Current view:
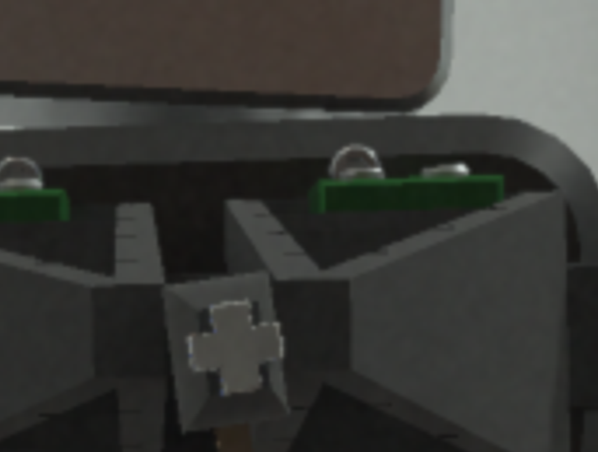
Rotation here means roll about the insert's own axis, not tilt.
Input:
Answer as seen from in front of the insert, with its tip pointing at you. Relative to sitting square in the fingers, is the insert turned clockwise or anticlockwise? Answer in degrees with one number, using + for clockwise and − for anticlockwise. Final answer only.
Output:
-7

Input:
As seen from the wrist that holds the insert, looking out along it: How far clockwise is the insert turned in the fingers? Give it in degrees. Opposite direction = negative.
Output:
7

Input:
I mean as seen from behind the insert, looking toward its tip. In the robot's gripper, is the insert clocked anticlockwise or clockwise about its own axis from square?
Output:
Clockwise

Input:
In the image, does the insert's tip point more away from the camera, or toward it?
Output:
Toward
